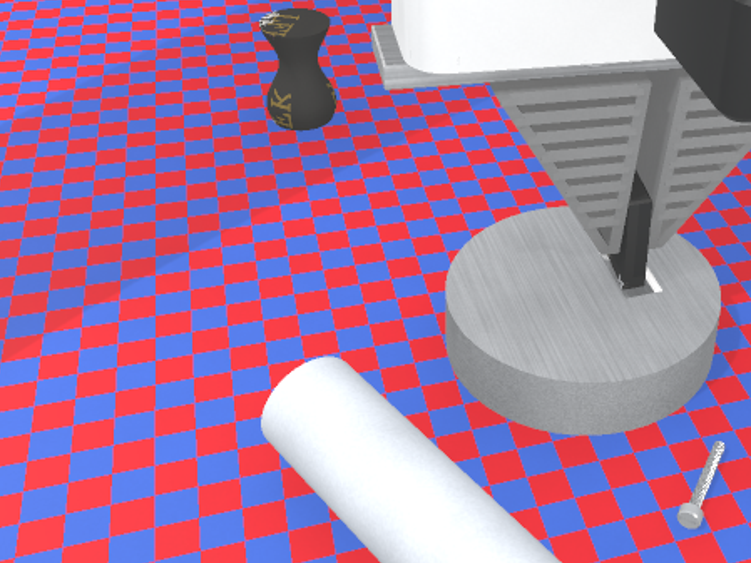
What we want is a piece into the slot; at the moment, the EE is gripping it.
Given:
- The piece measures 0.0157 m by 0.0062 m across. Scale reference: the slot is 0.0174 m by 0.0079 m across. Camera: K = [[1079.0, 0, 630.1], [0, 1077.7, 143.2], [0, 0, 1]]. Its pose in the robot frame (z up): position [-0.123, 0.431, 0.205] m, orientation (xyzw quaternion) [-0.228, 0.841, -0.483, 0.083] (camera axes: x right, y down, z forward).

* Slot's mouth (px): (630, 271)
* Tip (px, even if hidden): (624, 269)
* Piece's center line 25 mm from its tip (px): (630, 200)
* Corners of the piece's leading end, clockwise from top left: (608, 253), (625, 250), (641, 286), (624, 289)
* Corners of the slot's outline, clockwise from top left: (605, 255), (631, 251), (655, 288), (628, 293)
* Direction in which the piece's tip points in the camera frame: [-0.06, 0.79, 0.61]
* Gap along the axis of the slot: 3 mm
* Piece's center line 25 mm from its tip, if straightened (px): (632, 194)
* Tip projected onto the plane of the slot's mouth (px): (623, 279)

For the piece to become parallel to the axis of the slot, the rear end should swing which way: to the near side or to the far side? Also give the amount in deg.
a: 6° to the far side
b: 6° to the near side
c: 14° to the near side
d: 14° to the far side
a

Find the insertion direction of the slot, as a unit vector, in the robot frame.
[0.00, 0.00, -1.00]

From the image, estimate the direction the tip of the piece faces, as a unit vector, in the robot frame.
[0.03, -0.11, -0.99]

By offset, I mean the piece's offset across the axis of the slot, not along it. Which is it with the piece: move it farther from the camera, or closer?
Move it farther from the camera, 4 mm.

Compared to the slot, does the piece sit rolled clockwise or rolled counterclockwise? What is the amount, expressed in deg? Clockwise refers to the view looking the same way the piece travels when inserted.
Clockwise, 4°

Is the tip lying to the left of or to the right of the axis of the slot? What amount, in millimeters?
Left, 2 mm

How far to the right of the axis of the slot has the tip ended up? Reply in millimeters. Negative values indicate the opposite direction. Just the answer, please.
-2

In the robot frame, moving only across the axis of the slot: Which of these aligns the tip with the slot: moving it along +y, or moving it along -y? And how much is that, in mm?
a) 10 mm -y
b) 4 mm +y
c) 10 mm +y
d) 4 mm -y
d
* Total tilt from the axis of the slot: 6°
